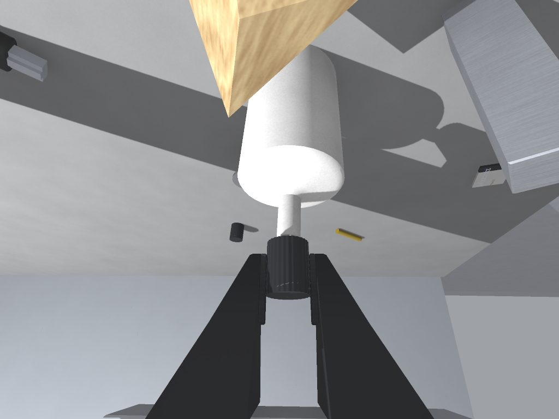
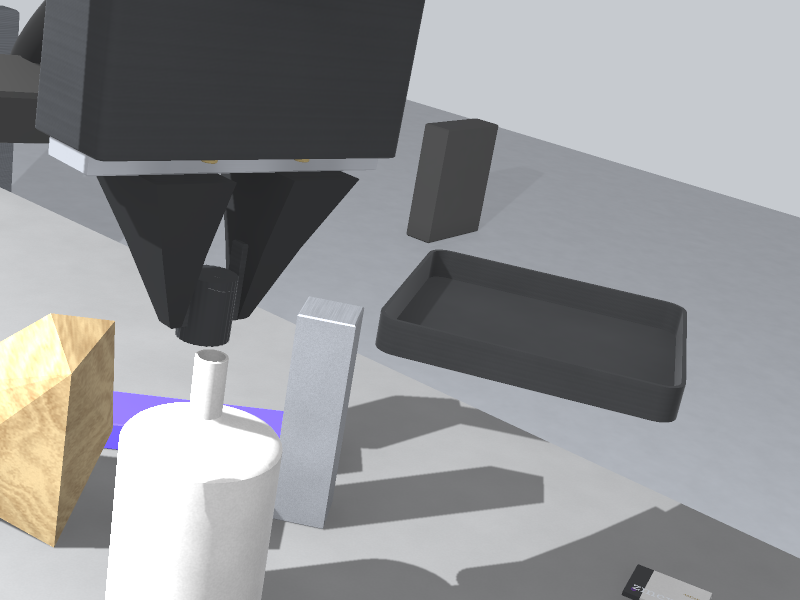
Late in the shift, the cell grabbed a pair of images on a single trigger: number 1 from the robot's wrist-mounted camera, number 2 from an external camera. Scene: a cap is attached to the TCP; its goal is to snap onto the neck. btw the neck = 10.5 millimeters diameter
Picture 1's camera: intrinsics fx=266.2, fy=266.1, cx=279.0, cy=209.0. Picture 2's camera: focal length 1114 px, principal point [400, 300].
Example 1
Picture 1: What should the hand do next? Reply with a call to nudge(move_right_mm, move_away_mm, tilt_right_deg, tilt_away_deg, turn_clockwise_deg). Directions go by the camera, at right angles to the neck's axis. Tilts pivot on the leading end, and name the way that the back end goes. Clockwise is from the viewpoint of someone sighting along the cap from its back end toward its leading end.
nudge(0.3, 5.7, -2, 0, 0)
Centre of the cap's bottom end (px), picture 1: [287, 243]
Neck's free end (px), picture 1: [288, 238]
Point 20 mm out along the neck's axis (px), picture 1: [286, 284]
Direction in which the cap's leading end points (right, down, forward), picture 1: [0.01, -0.88, 0.48]
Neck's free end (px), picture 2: [212, 355]
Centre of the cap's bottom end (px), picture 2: [202, 336]
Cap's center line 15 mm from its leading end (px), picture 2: [208, 291]
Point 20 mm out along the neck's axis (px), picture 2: [218, 296]
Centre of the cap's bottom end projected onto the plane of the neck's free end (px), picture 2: [200, 349]
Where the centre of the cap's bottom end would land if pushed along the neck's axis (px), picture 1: [288, 233]
